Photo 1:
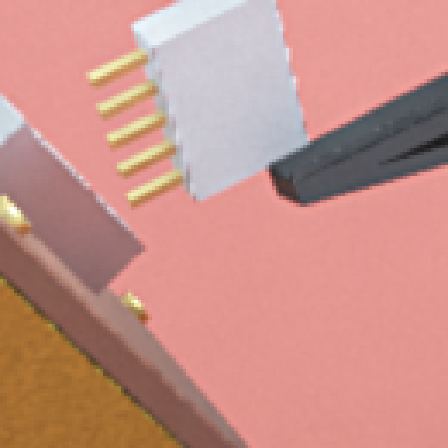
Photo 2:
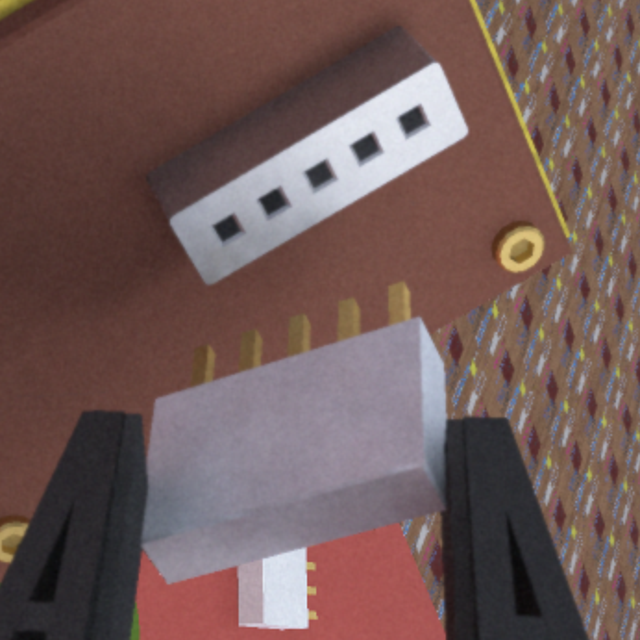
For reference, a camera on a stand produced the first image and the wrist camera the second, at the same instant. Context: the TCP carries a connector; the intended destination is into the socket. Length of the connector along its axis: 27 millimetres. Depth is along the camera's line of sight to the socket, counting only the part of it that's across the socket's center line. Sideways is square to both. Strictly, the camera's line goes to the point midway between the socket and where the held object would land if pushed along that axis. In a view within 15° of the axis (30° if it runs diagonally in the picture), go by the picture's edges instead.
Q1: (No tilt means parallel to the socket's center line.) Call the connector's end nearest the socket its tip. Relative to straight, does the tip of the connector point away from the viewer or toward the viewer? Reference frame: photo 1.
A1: toward
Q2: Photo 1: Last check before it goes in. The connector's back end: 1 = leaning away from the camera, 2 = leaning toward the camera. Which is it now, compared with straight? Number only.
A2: 1
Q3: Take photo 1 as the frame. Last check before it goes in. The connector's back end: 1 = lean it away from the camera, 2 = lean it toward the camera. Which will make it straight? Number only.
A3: 2
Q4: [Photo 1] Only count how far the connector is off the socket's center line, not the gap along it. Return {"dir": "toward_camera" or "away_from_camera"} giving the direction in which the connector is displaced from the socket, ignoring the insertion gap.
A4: {"dir": "away_from_camera"}
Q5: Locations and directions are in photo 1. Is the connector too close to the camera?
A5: No.
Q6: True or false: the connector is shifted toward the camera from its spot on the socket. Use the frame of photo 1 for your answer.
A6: False
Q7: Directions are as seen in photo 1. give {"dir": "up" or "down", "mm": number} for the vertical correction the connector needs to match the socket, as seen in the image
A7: {"dir": "up", "mm": 0.9}
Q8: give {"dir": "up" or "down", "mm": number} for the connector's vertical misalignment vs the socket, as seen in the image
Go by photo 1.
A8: {"dir": "down", "mm": 0.9}
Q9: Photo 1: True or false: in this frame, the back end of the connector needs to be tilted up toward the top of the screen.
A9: True
